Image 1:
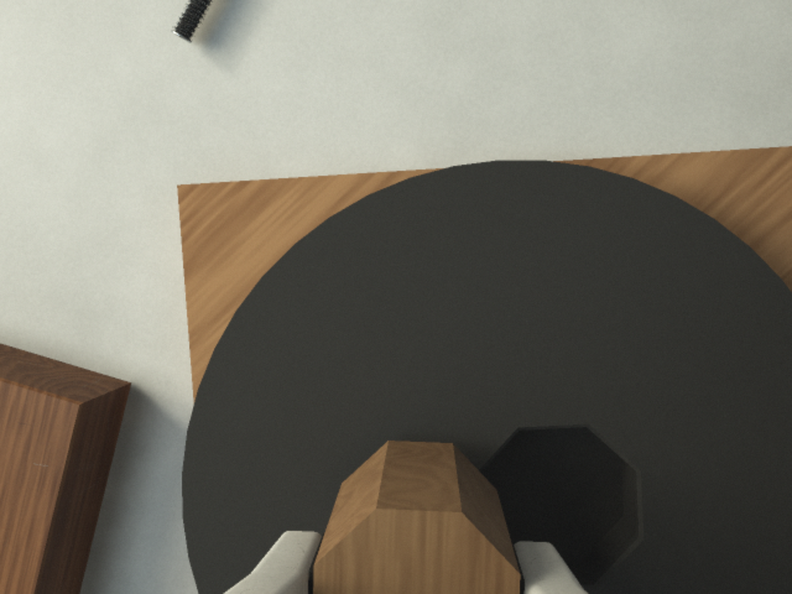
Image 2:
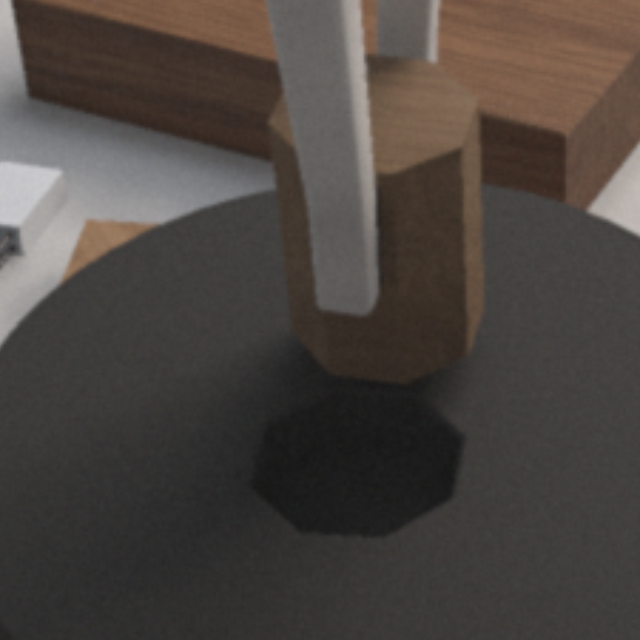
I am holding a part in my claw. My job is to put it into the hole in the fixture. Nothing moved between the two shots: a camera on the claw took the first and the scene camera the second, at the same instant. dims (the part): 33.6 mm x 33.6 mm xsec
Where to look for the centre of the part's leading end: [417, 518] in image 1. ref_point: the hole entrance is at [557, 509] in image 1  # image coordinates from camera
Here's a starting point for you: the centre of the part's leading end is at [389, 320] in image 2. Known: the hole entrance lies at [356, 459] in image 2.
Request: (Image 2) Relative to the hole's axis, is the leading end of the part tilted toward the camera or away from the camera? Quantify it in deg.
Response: 0 degrees

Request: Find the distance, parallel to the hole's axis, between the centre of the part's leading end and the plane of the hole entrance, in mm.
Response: 6.5 mm

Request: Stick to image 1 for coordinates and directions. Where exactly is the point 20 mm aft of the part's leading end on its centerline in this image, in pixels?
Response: [416, 551]

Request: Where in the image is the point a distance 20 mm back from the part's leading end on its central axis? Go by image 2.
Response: [383, 236]

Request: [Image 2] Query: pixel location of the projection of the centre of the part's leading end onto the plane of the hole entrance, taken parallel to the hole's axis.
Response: [390, 346]

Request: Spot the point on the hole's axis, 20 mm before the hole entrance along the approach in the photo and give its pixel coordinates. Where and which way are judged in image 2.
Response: [349, 377]

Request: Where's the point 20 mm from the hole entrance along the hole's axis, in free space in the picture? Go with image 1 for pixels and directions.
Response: [572, 540]

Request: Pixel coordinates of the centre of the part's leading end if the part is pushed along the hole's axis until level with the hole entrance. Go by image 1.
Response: [418, 508]

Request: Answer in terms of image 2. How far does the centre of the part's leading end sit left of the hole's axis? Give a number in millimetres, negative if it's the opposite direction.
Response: -7.8

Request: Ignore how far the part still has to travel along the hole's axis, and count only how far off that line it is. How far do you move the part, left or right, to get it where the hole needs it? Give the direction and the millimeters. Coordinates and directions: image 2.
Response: 7.8 mm left

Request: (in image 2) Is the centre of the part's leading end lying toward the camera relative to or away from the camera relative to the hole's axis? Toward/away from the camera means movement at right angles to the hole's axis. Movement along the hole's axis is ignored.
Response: Away

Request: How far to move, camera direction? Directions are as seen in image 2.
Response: 30.1 mm toward the camera.
